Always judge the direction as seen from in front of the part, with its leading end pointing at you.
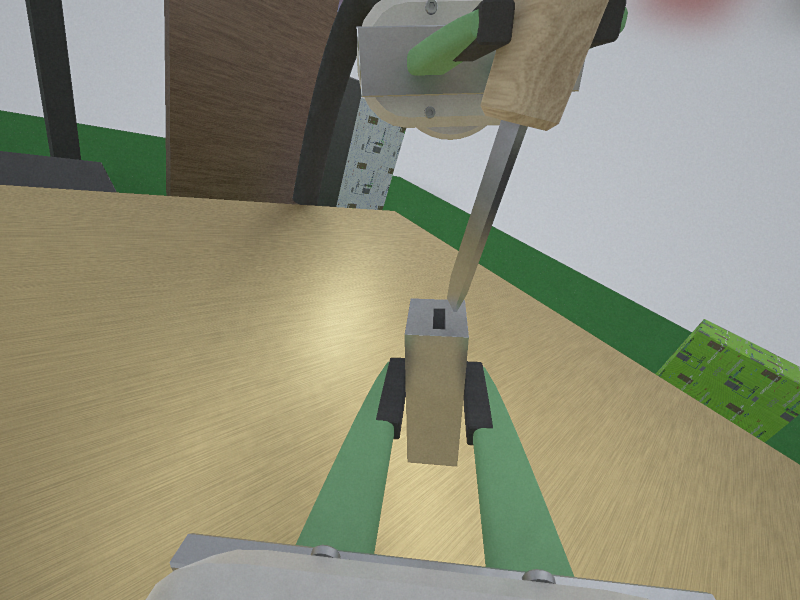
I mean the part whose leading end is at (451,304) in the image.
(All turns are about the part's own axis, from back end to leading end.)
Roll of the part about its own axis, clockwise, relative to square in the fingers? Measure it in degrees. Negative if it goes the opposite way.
7
